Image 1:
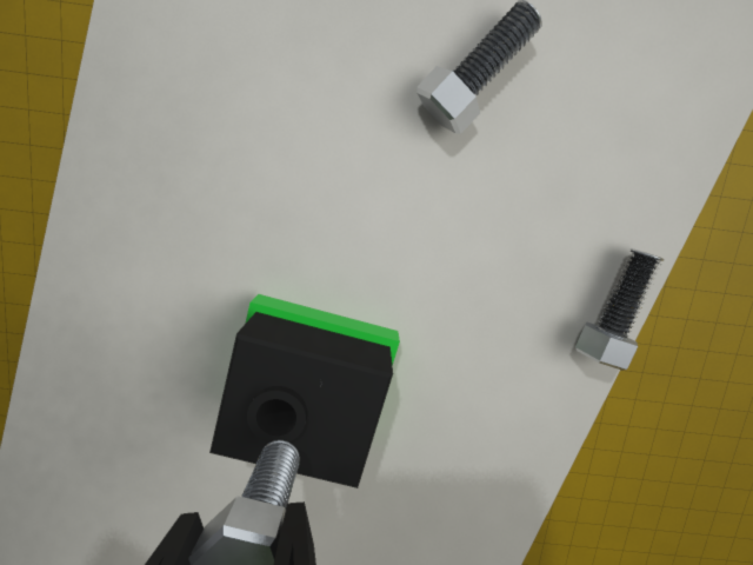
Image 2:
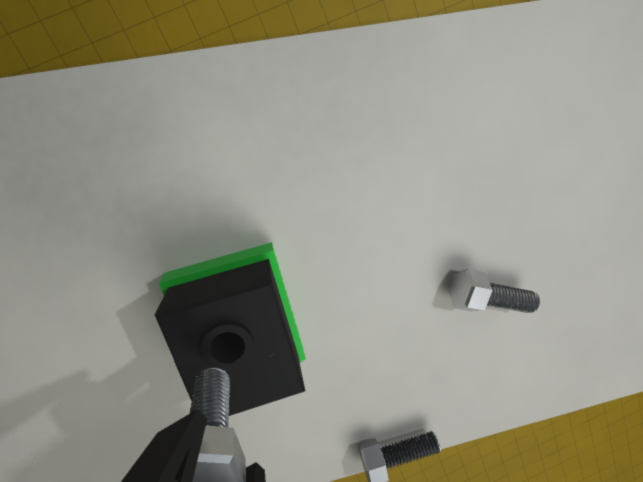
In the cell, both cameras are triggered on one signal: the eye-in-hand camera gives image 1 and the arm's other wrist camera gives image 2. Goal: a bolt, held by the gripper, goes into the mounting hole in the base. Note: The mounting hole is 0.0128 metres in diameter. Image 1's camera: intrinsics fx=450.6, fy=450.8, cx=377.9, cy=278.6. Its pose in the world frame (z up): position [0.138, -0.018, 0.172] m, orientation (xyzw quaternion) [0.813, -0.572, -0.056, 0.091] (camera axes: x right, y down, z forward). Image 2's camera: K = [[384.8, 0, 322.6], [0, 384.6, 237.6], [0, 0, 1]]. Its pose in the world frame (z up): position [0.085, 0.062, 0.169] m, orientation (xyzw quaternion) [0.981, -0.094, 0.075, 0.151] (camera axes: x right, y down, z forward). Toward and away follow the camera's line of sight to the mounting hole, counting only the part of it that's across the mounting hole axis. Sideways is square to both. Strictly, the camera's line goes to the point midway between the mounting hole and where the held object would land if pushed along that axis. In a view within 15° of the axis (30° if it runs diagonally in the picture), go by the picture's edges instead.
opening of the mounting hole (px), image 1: [276, 417]
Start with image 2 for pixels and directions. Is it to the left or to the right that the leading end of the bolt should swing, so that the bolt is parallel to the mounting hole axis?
right
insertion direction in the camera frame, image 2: [-0.18, -0.28, 0.94]
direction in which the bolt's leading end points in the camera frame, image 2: [-0.21, -0.26, 0.94]
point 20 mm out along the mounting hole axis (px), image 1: [261, 455]
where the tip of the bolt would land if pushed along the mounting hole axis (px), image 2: [214, 363]
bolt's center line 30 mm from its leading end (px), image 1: [254, 529]
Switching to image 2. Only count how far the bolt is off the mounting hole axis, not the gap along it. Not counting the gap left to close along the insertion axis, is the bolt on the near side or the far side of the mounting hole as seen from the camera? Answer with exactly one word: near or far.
far
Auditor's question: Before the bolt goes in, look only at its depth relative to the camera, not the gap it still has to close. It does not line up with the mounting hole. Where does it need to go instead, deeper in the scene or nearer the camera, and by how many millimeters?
Nearer the camera, 7 mm
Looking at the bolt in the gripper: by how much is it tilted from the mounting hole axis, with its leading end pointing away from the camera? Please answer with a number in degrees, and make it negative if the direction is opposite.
2
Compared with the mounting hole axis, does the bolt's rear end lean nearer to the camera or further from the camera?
nearer
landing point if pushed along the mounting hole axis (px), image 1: [286, 438]
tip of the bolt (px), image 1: [280, 457]
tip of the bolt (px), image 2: [212, 381]
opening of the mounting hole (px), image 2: [227, 348]
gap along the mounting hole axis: 10 mm
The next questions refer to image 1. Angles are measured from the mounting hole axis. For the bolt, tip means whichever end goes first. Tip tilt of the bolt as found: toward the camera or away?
As found, the tip is tilted 2° away from the camera.
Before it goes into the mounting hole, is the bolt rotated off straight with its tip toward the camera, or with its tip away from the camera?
It's rotated with its tip away from the camera.
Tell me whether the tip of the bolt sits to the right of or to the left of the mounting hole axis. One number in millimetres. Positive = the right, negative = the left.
5
